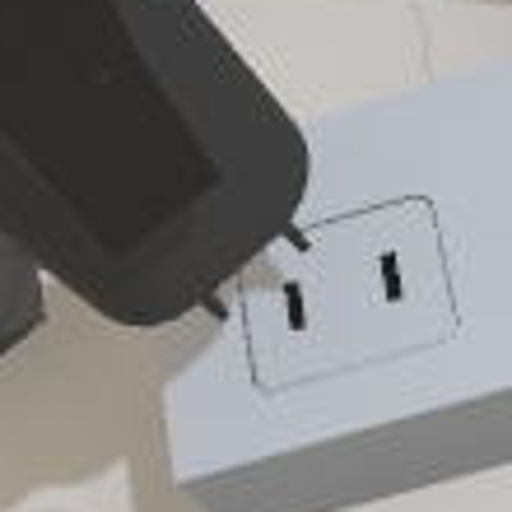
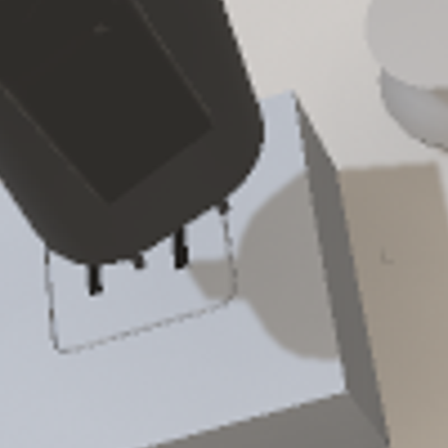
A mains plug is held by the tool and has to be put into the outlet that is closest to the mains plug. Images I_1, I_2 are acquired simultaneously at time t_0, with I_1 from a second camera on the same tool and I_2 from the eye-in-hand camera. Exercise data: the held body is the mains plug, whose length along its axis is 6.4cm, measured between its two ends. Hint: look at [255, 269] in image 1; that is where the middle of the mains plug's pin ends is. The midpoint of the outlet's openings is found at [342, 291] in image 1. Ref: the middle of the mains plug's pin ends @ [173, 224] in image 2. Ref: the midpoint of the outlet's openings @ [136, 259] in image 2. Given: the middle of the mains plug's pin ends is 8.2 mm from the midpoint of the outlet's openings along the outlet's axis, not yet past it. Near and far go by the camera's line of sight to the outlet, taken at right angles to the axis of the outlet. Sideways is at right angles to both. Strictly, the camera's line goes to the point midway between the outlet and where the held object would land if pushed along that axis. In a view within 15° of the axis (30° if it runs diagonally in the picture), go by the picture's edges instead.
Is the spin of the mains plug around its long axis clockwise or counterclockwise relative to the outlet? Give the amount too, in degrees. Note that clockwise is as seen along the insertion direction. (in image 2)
23° counterclockwise
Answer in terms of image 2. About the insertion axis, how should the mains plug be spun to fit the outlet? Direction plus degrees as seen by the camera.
CW 23°
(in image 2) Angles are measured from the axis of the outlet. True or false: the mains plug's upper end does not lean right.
false
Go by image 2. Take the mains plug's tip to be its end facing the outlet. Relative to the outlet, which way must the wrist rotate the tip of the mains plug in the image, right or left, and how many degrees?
Right, 6 degrees
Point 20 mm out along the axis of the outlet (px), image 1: [293, 213]
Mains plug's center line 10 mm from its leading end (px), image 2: [153, 185]
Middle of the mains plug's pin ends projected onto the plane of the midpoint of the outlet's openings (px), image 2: [195, 252]
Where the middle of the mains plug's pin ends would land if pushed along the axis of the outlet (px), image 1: [277, 298]
